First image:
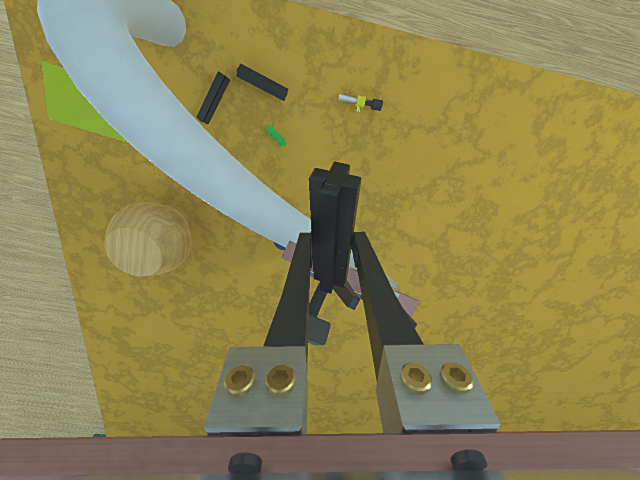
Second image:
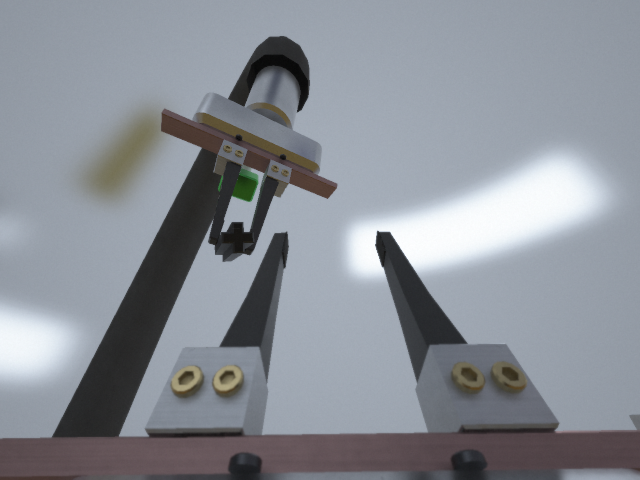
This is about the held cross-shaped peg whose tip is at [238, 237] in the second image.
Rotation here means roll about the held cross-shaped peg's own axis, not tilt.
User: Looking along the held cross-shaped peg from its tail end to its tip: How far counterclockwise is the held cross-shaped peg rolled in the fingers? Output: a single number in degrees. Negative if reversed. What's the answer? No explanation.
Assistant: -18.8
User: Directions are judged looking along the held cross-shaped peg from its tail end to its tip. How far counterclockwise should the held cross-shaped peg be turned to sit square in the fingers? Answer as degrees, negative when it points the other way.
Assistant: 18.8
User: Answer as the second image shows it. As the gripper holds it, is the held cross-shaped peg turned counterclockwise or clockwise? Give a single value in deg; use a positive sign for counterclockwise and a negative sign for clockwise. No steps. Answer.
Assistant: 18.8
